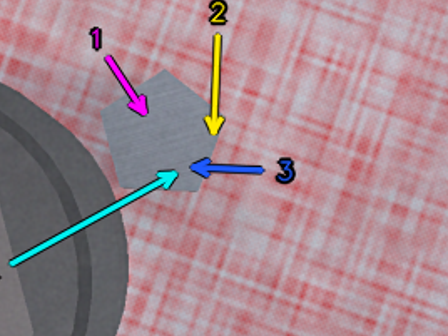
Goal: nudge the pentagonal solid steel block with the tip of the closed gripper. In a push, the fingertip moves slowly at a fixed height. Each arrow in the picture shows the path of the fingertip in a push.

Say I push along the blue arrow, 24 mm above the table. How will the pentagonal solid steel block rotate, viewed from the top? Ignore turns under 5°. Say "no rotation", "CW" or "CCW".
CW
